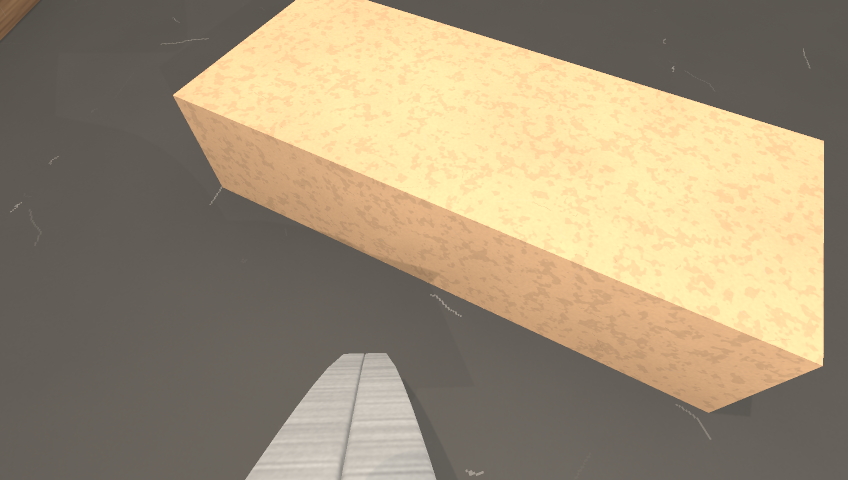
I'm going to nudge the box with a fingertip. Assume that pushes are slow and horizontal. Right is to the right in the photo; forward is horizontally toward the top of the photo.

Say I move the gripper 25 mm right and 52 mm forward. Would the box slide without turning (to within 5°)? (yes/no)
yes
